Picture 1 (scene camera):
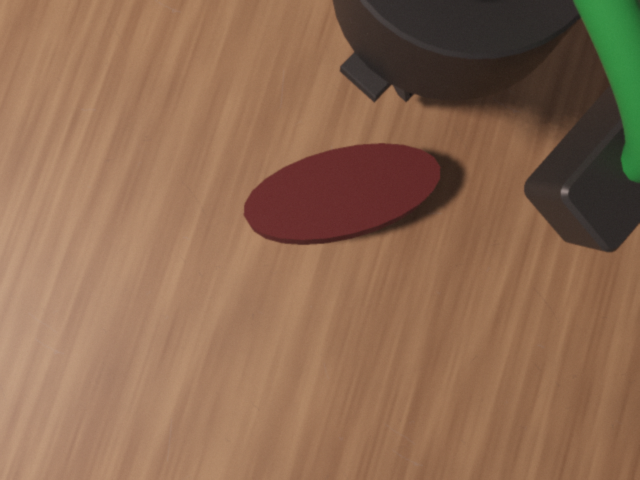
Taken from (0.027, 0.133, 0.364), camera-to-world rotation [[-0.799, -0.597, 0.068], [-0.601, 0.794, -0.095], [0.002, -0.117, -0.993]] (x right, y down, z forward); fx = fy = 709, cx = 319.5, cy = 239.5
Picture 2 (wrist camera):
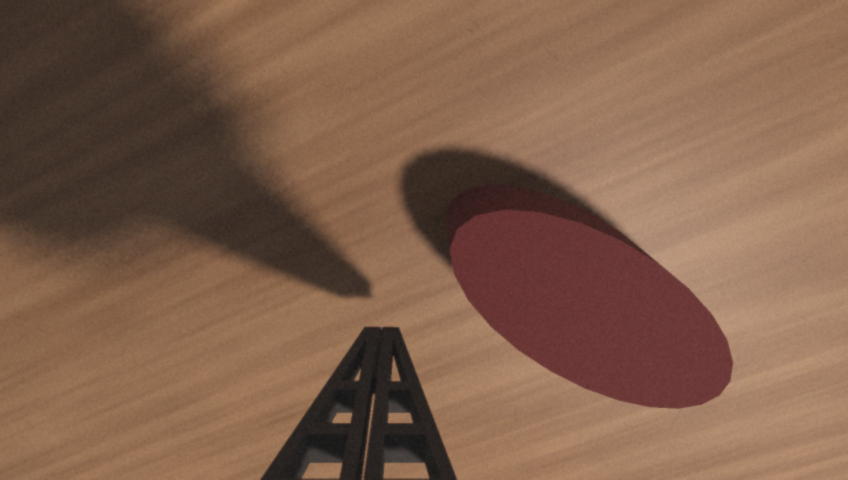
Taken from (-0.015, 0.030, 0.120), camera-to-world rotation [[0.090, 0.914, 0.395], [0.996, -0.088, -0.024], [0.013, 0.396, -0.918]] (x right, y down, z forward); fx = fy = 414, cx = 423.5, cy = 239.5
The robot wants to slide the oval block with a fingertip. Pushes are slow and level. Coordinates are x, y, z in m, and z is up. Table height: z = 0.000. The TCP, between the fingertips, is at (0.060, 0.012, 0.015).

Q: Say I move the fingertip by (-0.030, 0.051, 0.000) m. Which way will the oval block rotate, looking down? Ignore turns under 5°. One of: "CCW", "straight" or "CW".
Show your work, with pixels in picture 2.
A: The push goes from (381, 334) to (551, 227).
In picture 2, it goes mostly right.
The center of mass is at (585, 298). Projected to the push's height, it's at (590, 305).
The push's line passes above the center of mass.
Pushing right, above the center of mass, turns it clockwise.
Answer: CW
